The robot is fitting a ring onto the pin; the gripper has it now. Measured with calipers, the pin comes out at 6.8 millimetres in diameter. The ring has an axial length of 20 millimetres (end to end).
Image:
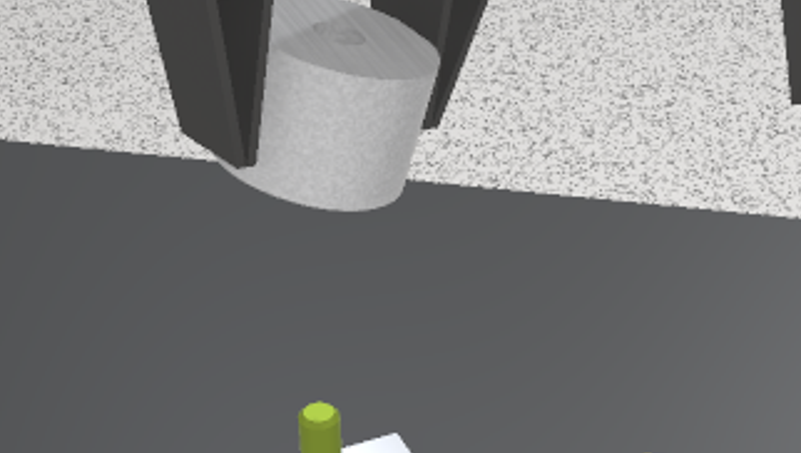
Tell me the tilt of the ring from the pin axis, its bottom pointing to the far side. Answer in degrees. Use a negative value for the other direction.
-5
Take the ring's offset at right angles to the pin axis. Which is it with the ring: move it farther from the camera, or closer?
Move it closer to the camera, 1.9 mm.
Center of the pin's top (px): (318,412)
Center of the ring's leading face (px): (306,162)
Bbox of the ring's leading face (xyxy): [207, 116, 402, 212]
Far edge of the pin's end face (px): (318,402)
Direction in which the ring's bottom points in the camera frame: [-0.26, 0.79, 0.55]
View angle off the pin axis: 52 degrees
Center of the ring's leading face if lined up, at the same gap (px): (302,169)
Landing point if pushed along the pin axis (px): (321,404)
